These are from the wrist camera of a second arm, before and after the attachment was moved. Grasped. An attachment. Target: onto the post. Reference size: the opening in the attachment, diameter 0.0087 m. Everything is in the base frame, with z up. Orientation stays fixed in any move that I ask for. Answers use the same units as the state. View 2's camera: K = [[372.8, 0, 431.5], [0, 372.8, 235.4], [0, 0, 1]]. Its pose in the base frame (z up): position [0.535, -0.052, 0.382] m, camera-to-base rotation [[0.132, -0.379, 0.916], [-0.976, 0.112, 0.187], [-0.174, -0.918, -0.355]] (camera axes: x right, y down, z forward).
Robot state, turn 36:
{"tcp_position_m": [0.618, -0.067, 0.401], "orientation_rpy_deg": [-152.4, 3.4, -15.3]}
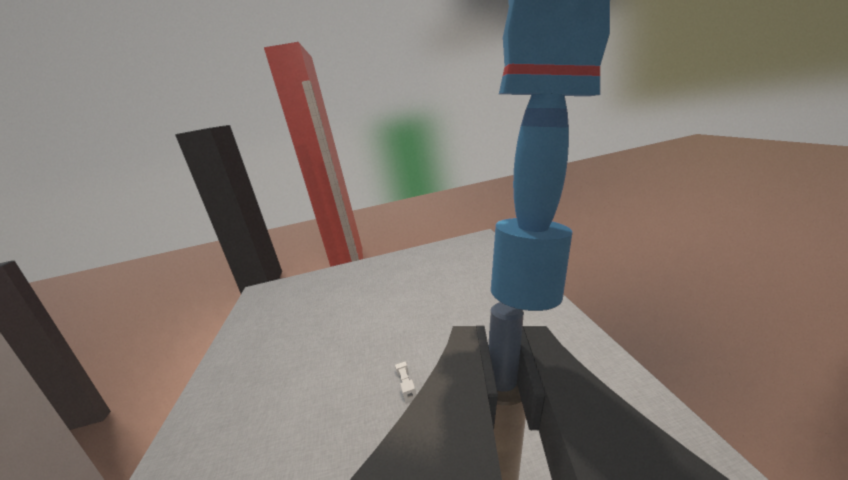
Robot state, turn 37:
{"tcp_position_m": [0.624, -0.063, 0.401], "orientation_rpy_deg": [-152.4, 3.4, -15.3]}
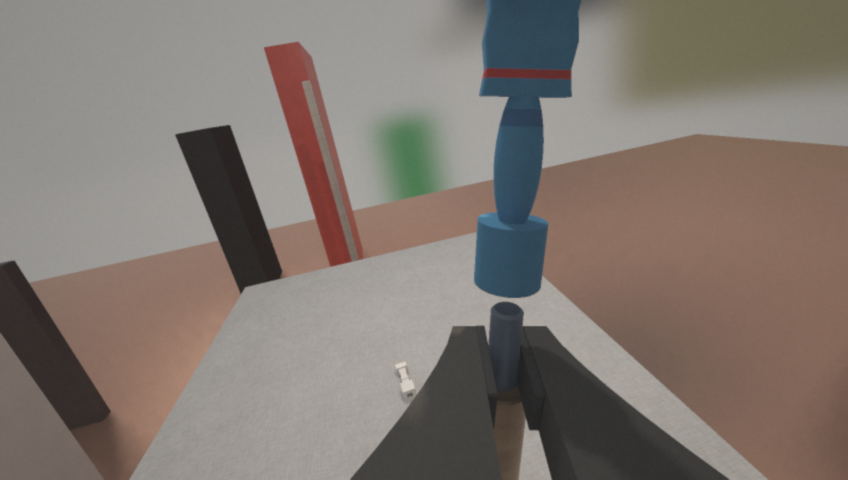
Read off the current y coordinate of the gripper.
-0.063
